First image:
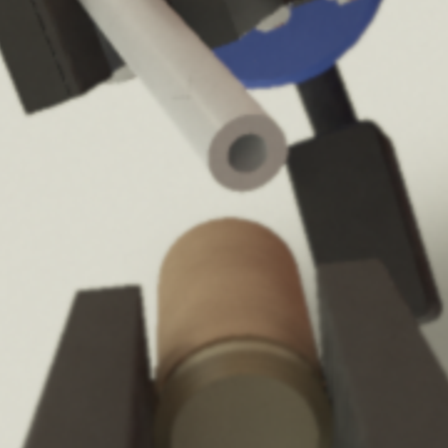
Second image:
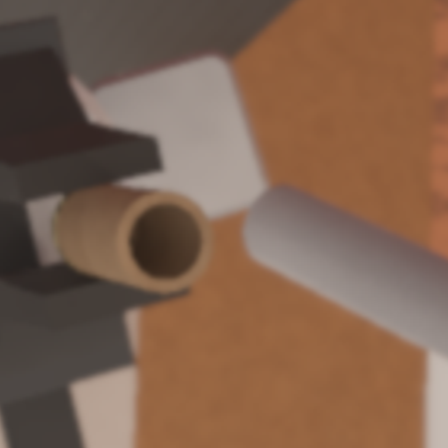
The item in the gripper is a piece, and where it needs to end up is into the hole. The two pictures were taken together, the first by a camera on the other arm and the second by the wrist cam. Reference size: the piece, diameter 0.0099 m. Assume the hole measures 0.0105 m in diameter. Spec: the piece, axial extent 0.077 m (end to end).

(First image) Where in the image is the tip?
[247, 153]

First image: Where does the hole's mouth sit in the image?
[229, 284]

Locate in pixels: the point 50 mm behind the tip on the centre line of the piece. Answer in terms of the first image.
[137, 21]

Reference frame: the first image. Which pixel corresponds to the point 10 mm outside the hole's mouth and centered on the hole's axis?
[225, 246]

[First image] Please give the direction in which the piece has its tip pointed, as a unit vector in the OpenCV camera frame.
[0.34, 0.41, -0.84]

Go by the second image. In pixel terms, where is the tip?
[278, 224]

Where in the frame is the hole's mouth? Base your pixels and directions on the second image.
[166, 241]

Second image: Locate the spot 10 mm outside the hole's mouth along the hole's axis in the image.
[193, 247]

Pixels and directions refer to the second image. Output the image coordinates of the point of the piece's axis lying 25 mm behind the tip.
[411, 290]

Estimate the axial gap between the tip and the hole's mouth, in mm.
30.7 mm

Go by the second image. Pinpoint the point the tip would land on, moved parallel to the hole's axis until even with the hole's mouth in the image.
[182, 210]

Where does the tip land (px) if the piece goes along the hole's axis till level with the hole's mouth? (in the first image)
[264, 248]

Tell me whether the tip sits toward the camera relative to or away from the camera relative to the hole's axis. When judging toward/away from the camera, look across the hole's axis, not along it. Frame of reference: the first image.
Toward

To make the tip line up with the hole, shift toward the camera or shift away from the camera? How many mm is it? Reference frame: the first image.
Away, 3.1 mm

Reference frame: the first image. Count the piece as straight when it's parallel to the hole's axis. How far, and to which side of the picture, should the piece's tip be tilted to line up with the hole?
15.0° to the left

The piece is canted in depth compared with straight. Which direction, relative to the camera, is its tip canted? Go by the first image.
Away from the camera

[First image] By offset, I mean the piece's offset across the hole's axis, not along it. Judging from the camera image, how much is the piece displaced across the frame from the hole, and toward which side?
3.7 mm toward the right

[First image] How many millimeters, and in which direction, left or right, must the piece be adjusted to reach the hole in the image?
3.7 mm, left
